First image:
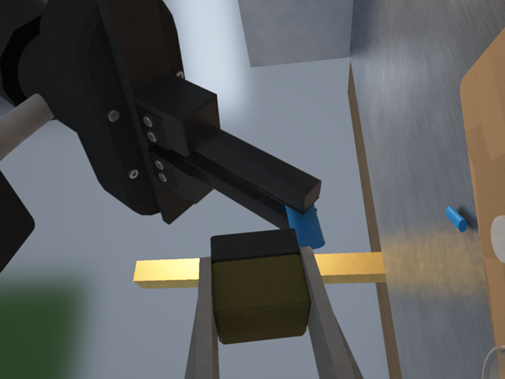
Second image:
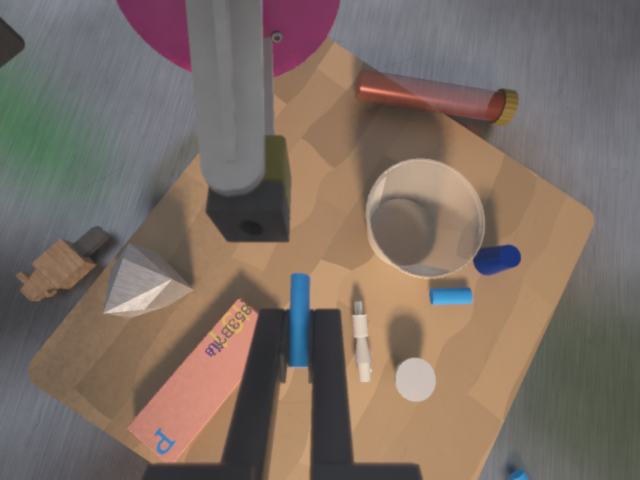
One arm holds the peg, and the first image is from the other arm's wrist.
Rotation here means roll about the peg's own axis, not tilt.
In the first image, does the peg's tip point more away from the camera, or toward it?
Toward
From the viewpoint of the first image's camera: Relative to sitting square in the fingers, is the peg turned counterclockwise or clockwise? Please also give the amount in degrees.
Clockwise, 6°
